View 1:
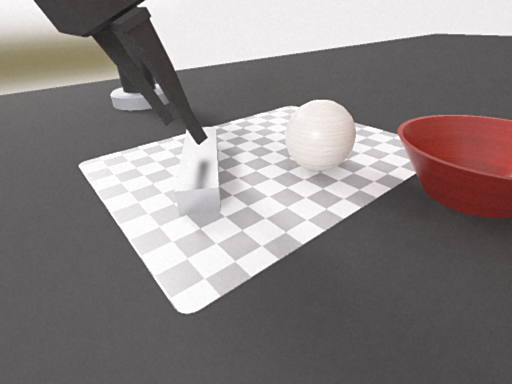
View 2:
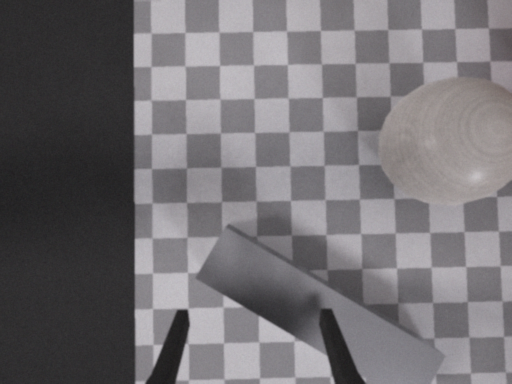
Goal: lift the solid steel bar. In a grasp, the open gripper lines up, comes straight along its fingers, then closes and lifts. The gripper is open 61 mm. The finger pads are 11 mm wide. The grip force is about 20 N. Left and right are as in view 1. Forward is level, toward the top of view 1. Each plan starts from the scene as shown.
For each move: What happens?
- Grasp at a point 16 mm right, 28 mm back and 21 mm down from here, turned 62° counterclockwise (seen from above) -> It's held firmly, and lifts cleanly.
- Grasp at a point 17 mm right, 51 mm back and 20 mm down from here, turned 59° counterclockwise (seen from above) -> It's held firmly, and lifts cleanly.
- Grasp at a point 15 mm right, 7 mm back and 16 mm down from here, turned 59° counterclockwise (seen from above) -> It's held firmly, and lifts cleanly.
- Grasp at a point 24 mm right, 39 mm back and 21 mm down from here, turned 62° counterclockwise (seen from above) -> It's held firmly, and lifts cleanly.
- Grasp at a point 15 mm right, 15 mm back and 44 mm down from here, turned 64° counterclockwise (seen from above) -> A finger hits the table on the way in.
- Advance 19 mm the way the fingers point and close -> A finger hits the solid steel bar on the way in.
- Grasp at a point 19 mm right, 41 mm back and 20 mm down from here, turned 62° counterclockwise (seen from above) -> It's held firmly, and lifts cleanly.
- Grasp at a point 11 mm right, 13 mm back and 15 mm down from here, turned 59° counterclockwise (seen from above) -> It's held firmly, and lifts cleanly.
